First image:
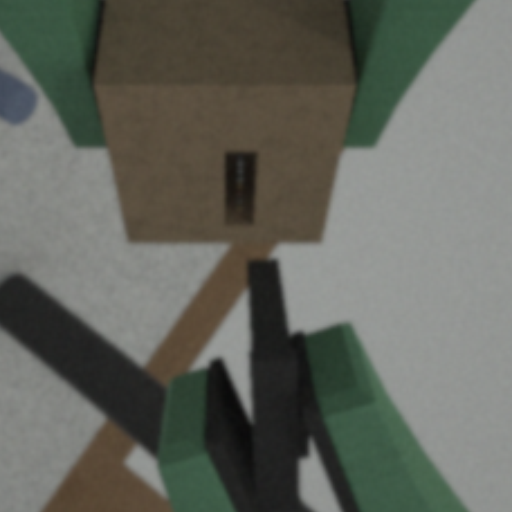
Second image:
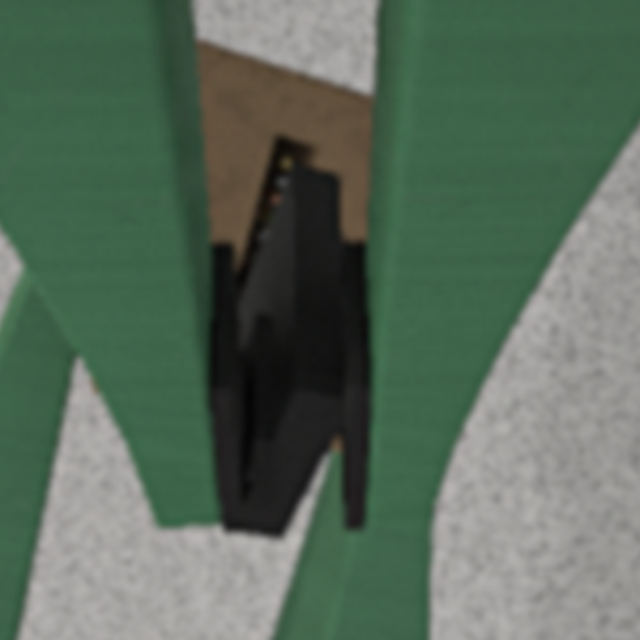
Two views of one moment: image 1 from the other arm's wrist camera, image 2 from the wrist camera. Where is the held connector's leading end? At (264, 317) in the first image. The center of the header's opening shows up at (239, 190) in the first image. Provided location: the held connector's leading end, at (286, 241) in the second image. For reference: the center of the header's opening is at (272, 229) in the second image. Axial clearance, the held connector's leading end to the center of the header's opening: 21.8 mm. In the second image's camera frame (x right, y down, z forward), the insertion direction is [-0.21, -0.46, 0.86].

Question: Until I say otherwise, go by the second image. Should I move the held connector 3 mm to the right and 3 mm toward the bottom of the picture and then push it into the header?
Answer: Not yet. Tilt the held connector's tail end 9° to the right and 33° toward the top of the picture, pivoting on its leading end. Twist it 4° clockwise, as seen from its tail end. Then make that move, and guide it straight in.
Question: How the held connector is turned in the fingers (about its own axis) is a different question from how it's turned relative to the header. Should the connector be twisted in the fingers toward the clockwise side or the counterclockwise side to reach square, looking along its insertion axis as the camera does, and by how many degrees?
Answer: the counterclockwise side, 18 degrees
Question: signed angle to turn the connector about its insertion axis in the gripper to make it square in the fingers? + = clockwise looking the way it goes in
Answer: -18°
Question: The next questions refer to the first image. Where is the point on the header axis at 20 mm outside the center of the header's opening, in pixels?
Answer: (241, 301)
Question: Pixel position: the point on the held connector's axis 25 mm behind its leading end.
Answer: (274, 426)
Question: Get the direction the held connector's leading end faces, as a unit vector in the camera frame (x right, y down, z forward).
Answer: [0.01, -0.38, 0.93]
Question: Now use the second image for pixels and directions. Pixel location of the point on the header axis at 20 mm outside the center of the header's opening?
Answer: (309, 266)
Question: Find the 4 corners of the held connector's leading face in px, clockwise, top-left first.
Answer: (292, 159), (339, 170), (280, 314), (238, 305)
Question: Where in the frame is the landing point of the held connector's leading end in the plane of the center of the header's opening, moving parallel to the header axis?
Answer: (247, 204)
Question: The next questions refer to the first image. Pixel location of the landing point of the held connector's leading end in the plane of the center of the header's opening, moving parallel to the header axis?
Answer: (260, 197)
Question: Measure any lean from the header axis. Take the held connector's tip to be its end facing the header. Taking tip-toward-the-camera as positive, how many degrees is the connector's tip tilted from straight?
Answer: -34 degrees
